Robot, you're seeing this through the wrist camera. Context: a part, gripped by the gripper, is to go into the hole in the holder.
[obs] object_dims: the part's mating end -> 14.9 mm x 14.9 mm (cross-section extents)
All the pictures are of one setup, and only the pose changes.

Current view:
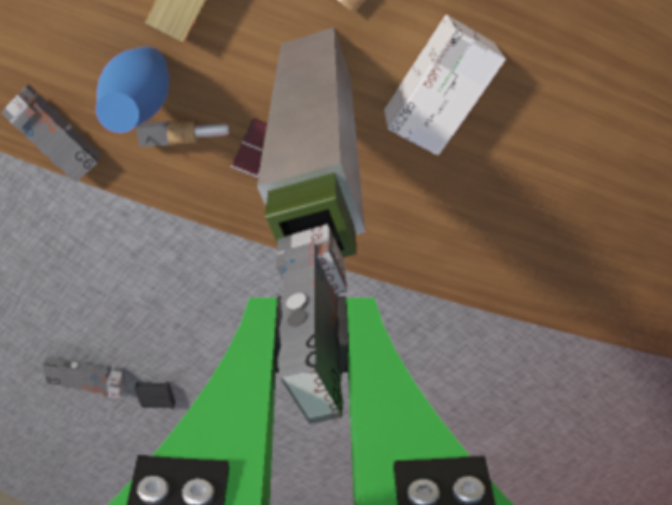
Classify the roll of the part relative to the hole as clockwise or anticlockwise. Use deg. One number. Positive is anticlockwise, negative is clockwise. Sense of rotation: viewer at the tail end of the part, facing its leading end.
2
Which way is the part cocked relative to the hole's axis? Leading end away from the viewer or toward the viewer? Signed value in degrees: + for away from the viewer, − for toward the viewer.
-2
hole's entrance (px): (311, 236)

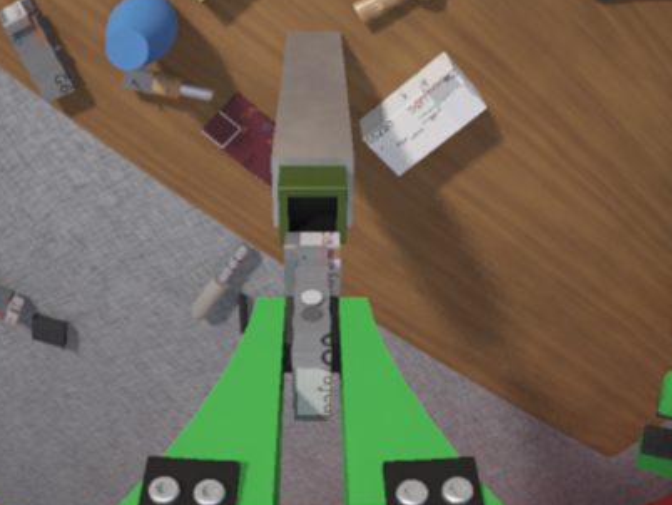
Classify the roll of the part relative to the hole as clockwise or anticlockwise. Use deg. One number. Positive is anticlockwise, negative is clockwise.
0
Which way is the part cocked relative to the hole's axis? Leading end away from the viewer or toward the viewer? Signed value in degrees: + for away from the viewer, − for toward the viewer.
0
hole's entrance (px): (312, 217)

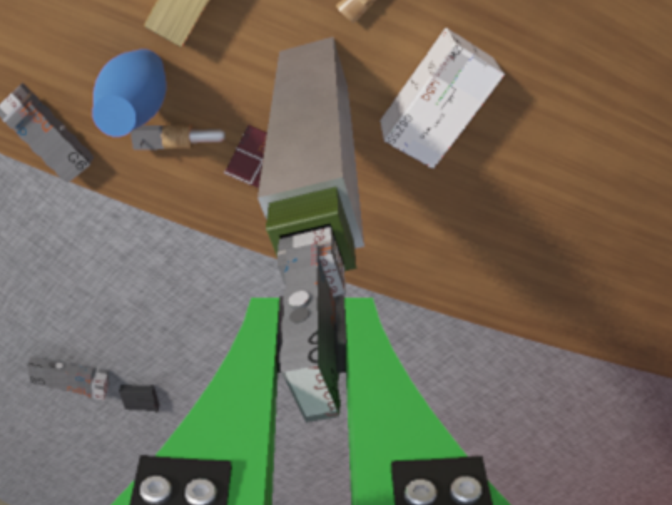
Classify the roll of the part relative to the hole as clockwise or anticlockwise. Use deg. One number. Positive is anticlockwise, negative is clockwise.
0
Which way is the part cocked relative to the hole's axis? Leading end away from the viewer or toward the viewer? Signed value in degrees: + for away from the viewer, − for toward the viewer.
0
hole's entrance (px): (312, 250)

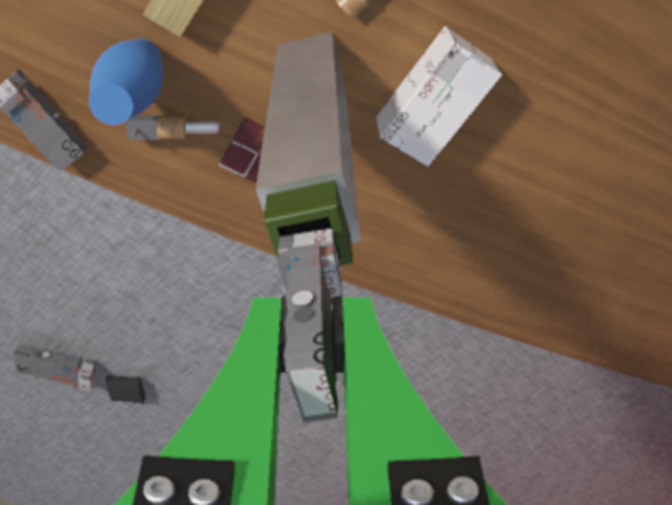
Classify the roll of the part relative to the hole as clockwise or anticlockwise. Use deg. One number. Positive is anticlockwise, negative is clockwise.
-3
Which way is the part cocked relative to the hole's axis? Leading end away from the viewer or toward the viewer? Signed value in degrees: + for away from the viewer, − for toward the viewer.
0
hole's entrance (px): (309, 243)

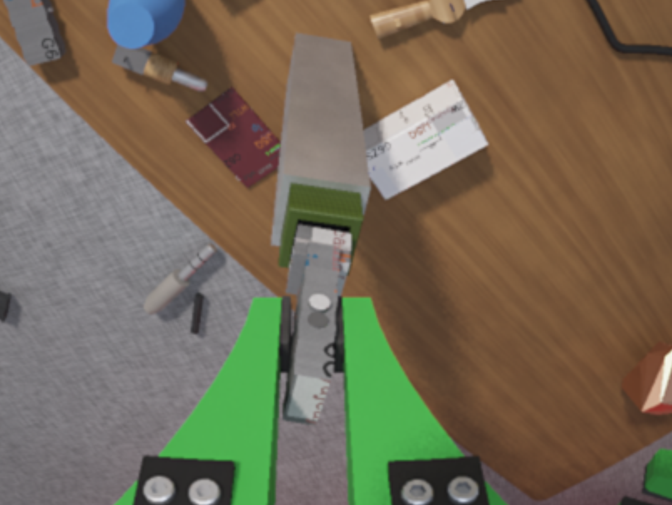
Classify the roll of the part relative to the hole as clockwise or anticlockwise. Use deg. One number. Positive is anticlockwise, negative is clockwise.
0
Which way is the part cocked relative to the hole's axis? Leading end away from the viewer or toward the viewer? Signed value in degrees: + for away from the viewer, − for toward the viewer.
-4
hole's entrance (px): (319, 244)

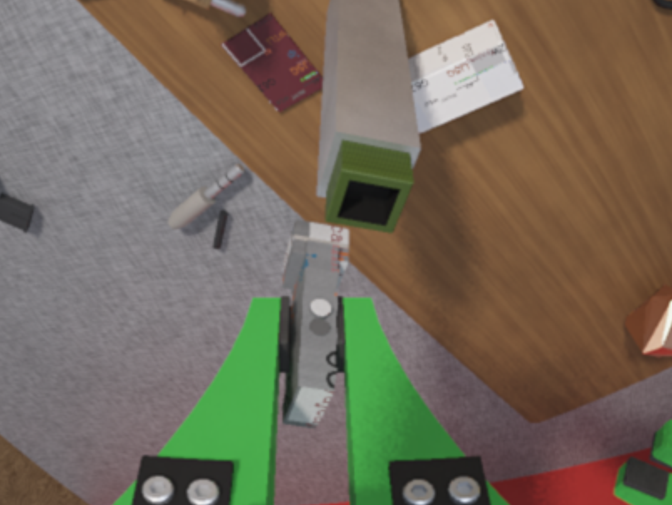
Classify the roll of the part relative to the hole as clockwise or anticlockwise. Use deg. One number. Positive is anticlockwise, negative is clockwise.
-1
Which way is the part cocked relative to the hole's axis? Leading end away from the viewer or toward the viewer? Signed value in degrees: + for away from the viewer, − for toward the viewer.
0
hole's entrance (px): (368, 203)
